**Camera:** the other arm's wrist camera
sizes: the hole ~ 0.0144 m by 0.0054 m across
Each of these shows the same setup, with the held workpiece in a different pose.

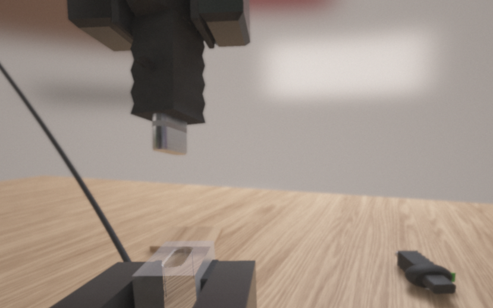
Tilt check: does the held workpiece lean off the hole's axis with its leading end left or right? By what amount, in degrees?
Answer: 4.0 degrees left
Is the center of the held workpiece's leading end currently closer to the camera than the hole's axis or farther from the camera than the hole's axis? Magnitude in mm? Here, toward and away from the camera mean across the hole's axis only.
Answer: 6.1 mm farther
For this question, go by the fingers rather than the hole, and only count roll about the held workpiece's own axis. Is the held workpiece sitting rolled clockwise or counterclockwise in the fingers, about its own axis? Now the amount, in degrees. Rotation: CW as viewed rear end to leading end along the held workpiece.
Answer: 15.5 degrees clockwise

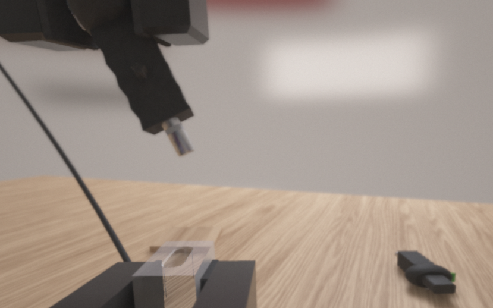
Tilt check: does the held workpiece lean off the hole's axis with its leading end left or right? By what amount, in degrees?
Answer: 23.8 degrees right
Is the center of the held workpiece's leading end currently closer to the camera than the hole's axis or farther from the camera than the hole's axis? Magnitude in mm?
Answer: 4.9 mm farther
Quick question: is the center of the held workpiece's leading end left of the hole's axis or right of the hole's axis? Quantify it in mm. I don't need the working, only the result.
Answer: 4.7 mm right
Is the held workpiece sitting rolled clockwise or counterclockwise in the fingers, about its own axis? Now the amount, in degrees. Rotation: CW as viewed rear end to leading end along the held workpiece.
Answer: 12.8 degrees counterclockwise

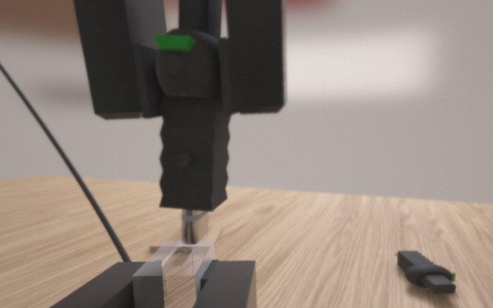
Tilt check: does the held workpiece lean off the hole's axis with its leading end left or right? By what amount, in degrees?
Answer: 5.1 degrees left
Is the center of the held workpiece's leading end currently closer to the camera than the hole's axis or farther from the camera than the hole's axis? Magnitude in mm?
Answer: 2.8 mm closer
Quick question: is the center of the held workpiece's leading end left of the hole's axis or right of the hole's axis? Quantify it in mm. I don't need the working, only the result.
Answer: 5.0 mm right
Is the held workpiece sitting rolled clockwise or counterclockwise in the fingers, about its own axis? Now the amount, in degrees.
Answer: 0.1 degrees counterclockwise

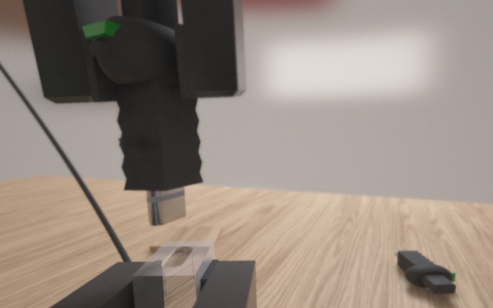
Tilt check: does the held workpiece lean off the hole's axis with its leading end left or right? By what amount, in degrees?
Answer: 0.1 degrees right
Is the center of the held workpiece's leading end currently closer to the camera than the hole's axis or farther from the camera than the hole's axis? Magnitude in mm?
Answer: 2.0 mm farther
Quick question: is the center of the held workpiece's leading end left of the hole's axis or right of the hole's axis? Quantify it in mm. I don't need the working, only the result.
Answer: 1.9 mm left
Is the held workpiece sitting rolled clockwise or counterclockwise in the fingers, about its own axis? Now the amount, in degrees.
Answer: 19.9 degrees clockwise

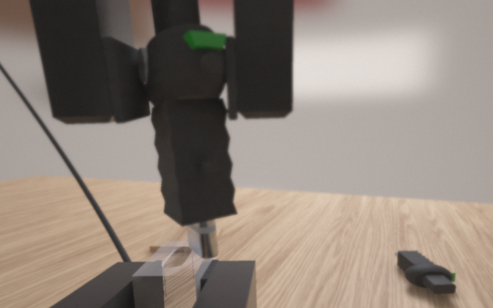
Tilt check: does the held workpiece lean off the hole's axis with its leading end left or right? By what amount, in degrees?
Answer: 3.0 degrees right
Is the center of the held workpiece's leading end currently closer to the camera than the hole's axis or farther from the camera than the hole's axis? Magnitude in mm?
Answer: 10.2 mm closer
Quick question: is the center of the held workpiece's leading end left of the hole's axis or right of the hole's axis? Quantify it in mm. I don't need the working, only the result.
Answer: 6.7 mm right
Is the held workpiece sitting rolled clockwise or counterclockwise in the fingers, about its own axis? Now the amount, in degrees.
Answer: 25.4 degrees counterclockwise

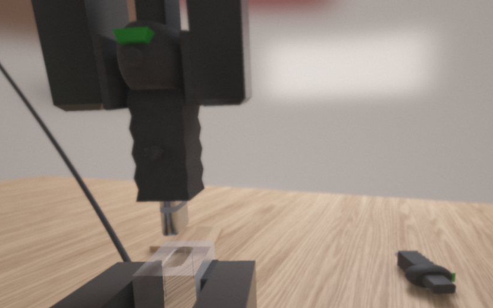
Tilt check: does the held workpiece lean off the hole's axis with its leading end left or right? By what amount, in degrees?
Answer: 0.0 degrees
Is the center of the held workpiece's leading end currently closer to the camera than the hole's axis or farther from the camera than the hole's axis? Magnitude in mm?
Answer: 0.0 mm
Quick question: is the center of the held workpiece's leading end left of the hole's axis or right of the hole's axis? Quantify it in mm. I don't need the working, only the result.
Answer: 0.0 mm
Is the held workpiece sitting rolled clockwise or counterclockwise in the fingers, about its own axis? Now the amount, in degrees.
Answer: 0.0 degrees

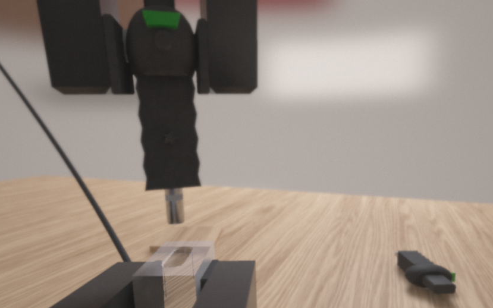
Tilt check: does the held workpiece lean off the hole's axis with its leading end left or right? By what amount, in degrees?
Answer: 0.0 degrees
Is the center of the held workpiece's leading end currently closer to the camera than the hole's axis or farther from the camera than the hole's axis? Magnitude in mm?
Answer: 0.0 mm
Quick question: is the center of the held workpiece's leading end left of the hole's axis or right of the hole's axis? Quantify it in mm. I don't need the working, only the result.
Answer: 0.0 mm
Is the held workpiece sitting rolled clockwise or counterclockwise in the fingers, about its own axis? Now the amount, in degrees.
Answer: 4.1 degrees counterclockwise

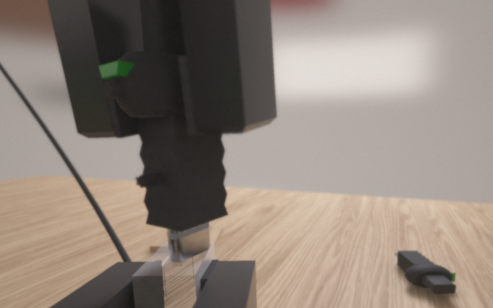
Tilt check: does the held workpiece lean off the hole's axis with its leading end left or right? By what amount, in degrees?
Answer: 0.0 degrees
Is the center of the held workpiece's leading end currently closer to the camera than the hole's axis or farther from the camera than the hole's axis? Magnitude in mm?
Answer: 3.6 mm closer
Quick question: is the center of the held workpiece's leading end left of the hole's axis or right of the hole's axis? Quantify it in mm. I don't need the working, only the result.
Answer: 3.5 mm right
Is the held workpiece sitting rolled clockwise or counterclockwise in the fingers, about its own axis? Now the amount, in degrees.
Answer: 14.0 degrees clockwise
